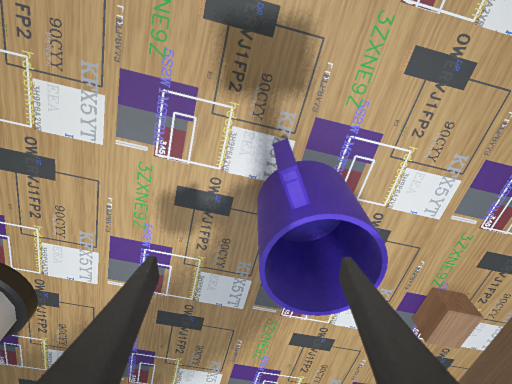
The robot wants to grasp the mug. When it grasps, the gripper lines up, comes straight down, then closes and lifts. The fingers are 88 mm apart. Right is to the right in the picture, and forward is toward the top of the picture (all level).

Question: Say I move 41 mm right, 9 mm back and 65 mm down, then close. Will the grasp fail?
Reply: No

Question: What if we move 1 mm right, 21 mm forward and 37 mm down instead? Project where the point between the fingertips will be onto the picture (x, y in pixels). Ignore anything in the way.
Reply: [251, 193]

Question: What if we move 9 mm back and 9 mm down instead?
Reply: [250, 268]
